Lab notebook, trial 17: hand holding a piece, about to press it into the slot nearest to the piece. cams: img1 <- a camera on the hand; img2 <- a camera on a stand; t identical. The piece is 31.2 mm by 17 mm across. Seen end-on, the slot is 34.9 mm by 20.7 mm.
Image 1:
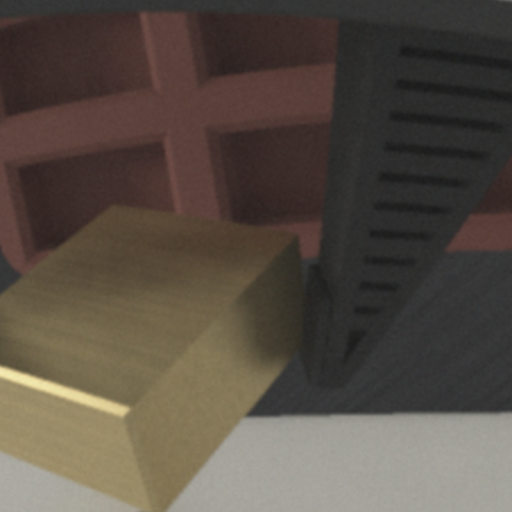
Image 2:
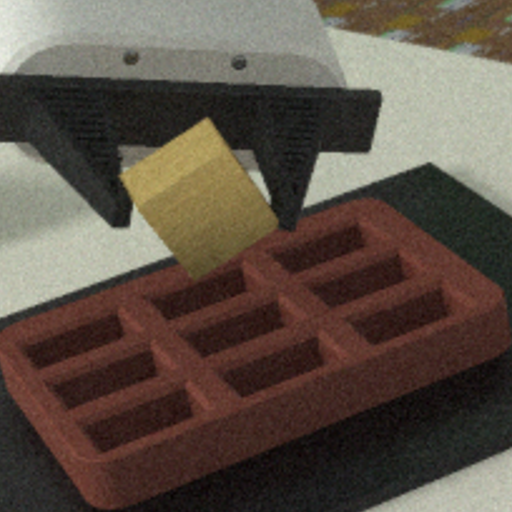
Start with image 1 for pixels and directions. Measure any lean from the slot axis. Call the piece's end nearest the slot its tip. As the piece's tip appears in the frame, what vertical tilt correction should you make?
Tip tilted down
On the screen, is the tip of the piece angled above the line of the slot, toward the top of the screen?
Yes
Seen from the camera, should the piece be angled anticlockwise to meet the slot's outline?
Yes
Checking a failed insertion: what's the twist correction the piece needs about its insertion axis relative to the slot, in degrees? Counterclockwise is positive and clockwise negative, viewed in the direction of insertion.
7°
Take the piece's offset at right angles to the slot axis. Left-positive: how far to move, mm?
-7.6 mm
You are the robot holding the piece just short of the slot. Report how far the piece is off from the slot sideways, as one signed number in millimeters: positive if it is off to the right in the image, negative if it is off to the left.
-7.6 mm
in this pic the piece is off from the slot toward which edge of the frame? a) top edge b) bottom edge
b
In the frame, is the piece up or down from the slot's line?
It's down from the line in the frame.
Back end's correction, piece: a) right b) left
a
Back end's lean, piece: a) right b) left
b
